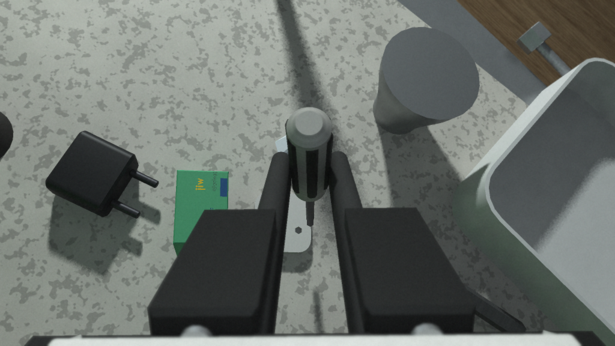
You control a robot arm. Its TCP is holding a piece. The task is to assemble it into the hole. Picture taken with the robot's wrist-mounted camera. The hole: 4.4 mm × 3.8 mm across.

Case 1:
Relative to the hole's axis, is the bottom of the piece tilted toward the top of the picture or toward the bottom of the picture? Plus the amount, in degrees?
Down, 3°
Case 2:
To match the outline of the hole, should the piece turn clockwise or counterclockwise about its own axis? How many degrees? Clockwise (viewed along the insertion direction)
Unclear from this view: somewhere between 13° clockwise and 20° counterclockwise. A closer look or another angle would help.
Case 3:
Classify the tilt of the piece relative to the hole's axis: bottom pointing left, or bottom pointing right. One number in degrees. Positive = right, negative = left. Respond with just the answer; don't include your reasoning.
13
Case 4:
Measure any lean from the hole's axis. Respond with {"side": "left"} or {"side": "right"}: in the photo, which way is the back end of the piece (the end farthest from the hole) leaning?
{"side": "left"}
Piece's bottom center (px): [310, 223]
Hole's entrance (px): [298, 230]
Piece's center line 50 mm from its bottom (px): [309, 193]
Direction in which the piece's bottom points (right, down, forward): [0.01, 0.37, 0.93]
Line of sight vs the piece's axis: 15°
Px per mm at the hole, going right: 1.7
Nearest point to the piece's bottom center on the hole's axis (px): [303, 225]
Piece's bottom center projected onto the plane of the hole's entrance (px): [305, 228]
